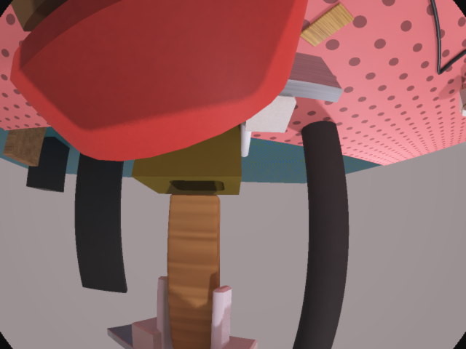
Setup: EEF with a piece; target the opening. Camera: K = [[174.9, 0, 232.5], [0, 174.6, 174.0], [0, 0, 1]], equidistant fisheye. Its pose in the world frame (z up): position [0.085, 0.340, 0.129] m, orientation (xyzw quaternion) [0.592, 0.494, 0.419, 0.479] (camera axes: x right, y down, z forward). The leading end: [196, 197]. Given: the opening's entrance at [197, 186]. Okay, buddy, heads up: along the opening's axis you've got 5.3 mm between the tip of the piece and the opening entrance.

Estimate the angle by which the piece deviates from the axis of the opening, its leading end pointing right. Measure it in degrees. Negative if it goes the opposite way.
0
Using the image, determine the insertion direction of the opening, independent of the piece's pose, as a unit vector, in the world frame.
[0.15, 0.00, -0.99]
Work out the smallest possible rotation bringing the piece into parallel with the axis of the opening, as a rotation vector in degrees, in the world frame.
[0, 0, 0]
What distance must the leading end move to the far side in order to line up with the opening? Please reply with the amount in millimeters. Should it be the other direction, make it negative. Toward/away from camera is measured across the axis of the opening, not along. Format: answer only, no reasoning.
-0.2
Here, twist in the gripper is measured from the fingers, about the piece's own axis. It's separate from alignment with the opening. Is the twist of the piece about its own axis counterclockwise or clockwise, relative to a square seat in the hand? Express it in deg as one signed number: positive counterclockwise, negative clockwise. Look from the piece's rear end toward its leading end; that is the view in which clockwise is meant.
-20
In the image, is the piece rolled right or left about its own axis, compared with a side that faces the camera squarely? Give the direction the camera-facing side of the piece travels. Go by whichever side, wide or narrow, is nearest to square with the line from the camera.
Left
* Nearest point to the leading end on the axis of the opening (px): [197, 197]
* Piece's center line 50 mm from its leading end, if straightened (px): [195, 304]
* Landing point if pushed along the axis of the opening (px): [197, 186]
